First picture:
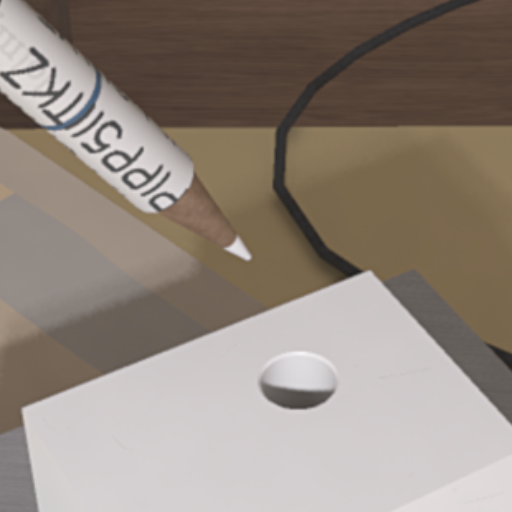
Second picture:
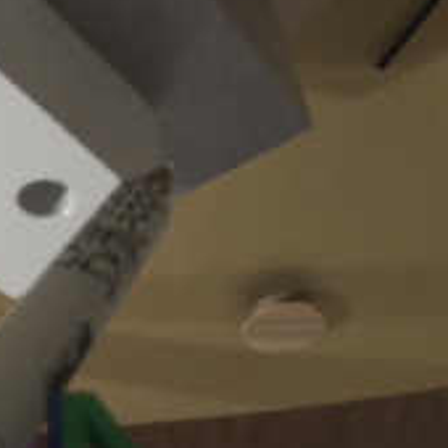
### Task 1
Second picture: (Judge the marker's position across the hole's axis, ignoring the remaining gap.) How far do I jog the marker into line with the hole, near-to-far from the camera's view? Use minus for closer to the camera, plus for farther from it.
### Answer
+12.4 mm
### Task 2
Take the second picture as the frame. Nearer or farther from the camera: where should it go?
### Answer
farther
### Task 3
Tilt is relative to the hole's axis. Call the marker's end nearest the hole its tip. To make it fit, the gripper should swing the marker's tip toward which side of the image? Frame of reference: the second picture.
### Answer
Left
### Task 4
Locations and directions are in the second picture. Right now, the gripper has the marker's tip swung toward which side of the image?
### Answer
Right
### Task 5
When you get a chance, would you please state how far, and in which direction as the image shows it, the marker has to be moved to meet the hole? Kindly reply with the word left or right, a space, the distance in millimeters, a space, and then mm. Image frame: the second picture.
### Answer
left 30.3 mm
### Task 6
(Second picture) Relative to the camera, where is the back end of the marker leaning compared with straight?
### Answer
Toward the camera
